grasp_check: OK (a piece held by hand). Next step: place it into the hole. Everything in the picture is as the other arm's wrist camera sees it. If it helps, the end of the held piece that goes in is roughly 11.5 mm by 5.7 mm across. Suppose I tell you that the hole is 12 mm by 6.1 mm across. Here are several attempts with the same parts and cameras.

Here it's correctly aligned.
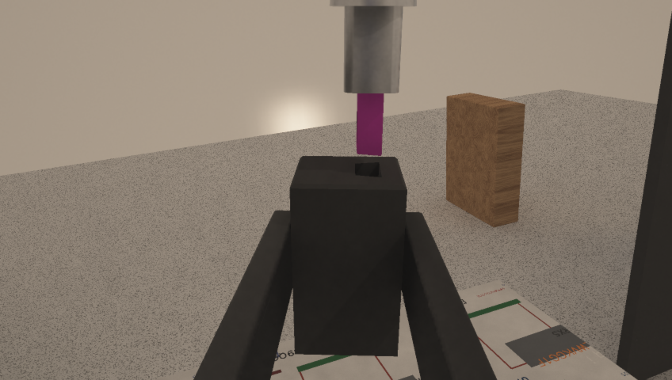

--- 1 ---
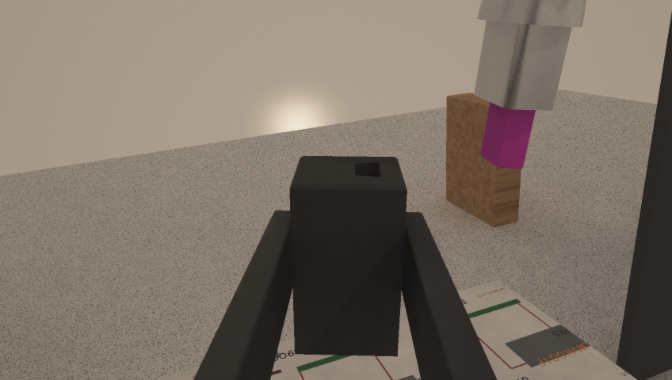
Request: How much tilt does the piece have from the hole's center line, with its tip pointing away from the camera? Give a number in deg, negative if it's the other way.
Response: 1
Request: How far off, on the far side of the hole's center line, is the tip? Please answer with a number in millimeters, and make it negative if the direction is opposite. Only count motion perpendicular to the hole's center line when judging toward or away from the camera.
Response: 7.4
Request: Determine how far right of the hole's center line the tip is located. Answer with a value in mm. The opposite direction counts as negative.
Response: 31.0

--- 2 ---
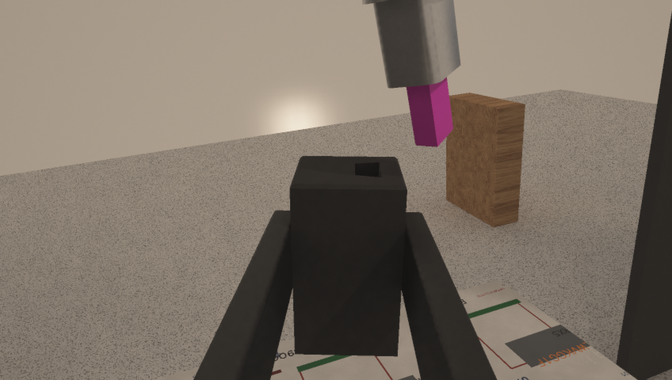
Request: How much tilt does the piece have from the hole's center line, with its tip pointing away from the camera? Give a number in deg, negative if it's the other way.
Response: 5
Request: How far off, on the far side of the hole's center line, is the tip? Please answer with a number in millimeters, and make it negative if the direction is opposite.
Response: -1.1
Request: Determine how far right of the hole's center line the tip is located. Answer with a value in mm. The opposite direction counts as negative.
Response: 15.1

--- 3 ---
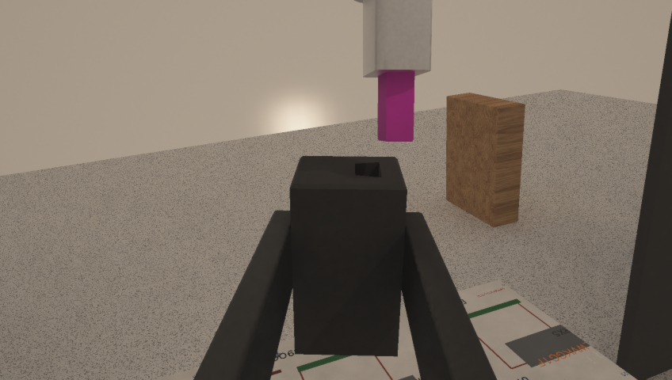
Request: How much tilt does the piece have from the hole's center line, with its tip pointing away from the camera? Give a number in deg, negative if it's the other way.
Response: -12
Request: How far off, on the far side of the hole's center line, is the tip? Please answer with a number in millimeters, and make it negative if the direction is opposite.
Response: -5.4
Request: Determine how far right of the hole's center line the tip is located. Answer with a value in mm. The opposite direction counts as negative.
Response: 5.9

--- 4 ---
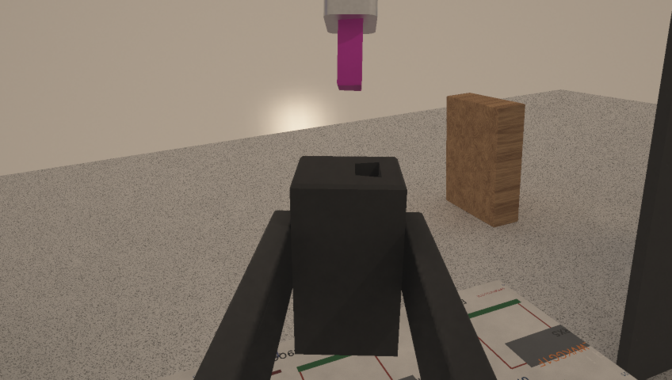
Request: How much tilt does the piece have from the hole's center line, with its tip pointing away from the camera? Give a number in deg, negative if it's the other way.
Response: -16
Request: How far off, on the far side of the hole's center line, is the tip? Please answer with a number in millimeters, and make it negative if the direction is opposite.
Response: 4.1
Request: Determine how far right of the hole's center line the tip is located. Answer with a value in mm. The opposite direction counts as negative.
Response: -4.7
